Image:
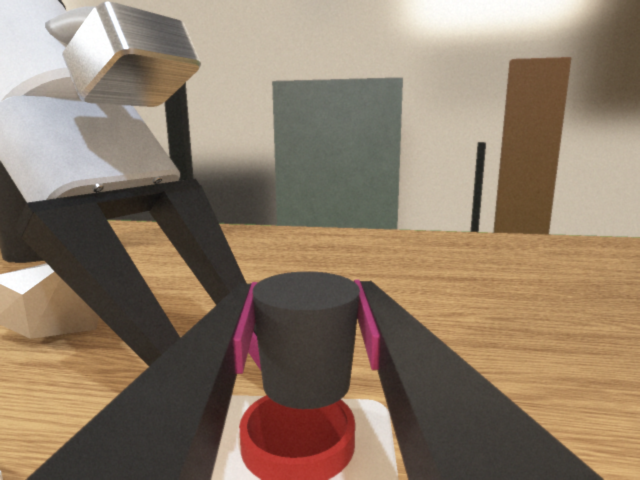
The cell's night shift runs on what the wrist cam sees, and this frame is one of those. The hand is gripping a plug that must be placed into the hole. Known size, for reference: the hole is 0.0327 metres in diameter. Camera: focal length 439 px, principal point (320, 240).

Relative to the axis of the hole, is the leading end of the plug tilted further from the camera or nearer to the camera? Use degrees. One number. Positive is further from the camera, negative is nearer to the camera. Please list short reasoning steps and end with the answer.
Leading end at (306, 382)
30 mm back along its center line: (306, 298)
If it were straight, that would be at (305, 298)
The difference has a component of 0.0 px nearer to the camera
At about 1.2 px/mm, that's 0.0 / 1.2 = 0.0 mm
Its upper end leans asin(0.0 / 30) = 0° that way
So: 0
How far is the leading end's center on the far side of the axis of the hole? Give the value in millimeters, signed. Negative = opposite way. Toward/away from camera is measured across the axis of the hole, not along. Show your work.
Leading end at (306, 382), hole at (297, 421)
Gap along the axis ≈ 10.1 mm
Pushed straight in, it lands at (307, 408)
Its miss has a component of 12.5 px further from the camera
Scale that way ≈ 1.91 px/mm
Offset = 12.5 / 1.91 = 6.5 mm
So: 6.5
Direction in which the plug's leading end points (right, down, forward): [-0.01, 0.97, 0.25]
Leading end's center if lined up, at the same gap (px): (296, 394)
